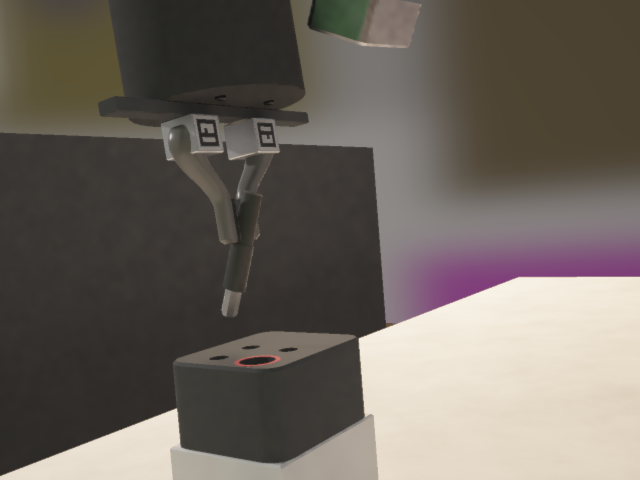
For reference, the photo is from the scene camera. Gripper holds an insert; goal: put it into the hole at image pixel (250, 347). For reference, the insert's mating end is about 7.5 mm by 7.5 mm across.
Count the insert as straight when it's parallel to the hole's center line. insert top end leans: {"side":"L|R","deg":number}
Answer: {"side":"R","deg":15}
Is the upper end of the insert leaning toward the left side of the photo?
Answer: No
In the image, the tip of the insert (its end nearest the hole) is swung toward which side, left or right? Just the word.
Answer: left
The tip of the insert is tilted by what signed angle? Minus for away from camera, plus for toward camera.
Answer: -10°
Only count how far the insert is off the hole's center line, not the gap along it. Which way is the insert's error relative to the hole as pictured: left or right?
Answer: Left
